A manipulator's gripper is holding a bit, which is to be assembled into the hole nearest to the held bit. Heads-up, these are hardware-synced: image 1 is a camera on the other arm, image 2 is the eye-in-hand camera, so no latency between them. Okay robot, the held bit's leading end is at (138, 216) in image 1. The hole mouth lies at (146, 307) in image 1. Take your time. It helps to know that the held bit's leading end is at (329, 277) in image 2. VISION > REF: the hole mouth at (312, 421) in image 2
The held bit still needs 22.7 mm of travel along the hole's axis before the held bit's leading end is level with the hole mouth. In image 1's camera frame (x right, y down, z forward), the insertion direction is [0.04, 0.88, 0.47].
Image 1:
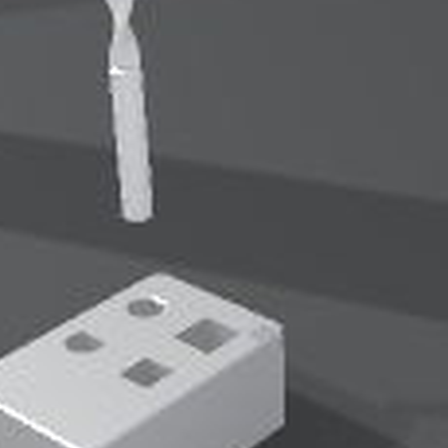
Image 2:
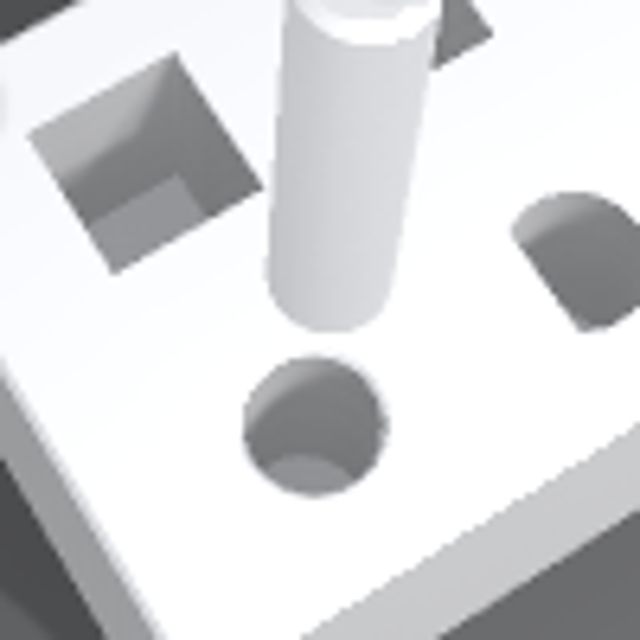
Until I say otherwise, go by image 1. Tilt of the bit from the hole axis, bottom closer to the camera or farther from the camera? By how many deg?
0.1 deg closer
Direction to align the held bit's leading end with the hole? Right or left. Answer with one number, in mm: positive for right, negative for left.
0.1
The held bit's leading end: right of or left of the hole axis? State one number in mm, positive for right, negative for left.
-0.1
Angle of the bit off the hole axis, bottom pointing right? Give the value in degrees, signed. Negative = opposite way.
0.5
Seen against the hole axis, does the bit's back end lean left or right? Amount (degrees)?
0.5 deg left
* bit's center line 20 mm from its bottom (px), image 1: (130, 131)
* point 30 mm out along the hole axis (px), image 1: (136, 185)
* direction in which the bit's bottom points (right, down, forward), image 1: [0.05, 0.88, 0.47]
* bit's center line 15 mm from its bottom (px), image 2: (343, 159)
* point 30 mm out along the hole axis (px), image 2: (331, 222)
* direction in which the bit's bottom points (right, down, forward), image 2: [0.00, 0.53, 0.85]
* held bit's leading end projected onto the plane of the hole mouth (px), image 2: (315, 421)
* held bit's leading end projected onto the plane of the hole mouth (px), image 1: (145, 307)
